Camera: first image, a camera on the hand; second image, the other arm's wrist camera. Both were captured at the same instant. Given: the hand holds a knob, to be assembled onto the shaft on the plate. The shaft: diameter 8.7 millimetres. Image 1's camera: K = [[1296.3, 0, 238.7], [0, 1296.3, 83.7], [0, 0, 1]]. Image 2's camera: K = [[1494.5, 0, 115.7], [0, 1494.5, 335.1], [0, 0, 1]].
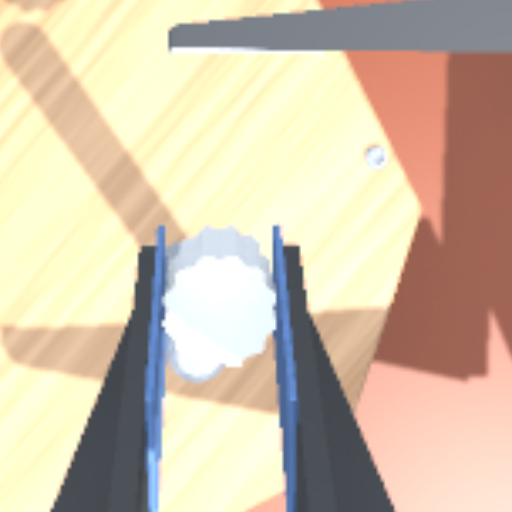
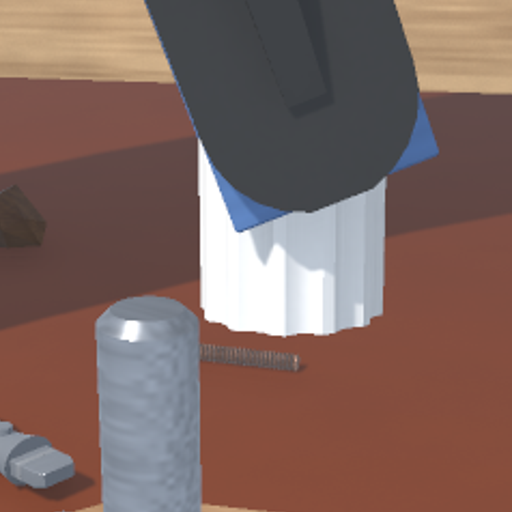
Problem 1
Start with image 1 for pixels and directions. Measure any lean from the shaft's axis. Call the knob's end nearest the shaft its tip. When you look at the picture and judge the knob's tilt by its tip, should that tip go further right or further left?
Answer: The tip should go further left.
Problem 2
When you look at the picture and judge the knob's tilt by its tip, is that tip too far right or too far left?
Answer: The tip is too far right.
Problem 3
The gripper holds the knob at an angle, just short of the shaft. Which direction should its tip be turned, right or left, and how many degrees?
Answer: Left, 4 degrees
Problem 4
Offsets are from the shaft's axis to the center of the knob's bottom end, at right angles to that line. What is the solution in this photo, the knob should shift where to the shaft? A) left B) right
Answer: A
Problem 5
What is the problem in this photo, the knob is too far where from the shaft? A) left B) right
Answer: B
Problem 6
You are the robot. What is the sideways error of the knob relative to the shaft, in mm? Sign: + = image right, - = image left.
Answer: +3.1 mm
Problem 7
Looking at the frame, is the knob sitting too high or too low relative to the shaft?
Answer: Too high
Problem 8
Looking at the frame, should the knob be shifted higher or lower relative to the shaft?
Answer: Lower
